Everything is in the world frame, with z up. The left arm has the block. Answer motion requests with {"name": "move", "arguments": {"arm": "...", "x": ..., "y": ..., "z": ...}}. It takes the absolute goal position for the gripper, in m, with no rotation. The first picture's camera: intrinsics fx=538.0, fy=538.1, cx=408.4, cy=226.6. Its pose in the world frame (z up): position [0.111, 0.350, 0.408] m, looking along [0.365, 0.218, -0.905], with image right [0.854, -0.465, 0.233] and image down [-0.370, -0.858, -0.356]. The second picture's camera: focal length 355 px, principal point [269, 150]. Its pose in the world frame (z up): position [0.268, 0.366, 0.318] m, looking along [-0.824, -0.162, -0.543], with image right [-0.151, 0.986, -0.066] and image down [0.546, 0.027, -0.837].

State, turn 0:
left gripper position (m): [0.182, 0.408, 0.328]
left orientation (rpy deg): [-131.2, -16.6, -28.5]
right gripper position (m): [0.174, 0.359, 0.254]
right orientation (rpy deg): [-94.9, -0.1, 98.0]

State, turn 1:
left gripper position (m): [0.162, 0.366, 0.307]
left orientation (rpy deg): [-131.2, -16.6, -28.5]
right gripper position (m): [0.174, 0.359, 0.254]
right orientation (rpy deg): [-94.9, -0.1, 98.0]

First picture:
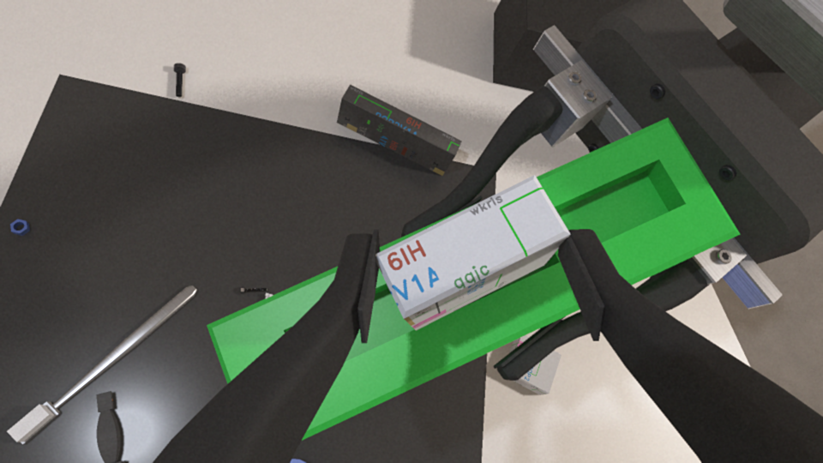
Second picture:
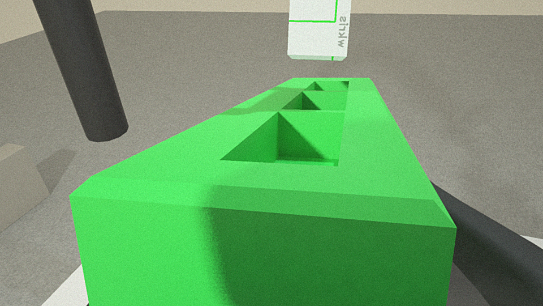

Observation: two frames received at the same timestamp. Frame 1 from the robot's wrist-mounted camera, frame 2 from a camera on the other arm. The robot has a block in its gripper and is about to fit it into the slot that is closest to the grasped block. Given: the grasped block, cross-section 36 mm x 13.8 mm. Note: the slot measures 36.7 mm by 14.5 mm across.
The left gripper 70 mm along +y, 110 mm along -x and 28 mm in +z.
{"name": "move", "arguments": {"arm": "left", "x": 0.052, "y": 0.436, "z": 0.335}}
